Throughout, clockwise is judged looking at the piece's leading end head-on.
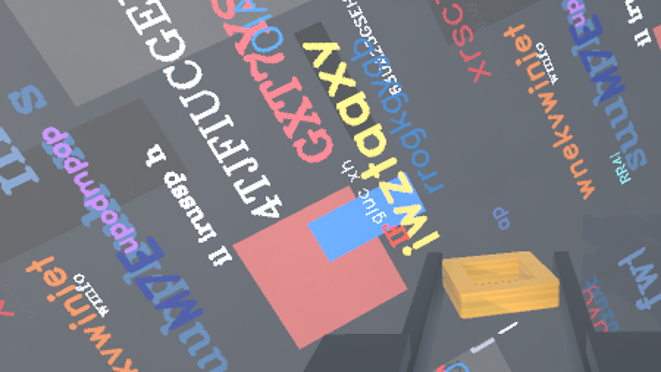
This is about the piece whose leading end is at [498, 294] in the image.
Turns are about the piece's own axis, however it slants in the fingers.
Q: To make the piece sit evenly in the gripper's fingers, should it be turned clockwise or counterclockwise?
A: counterclockwise
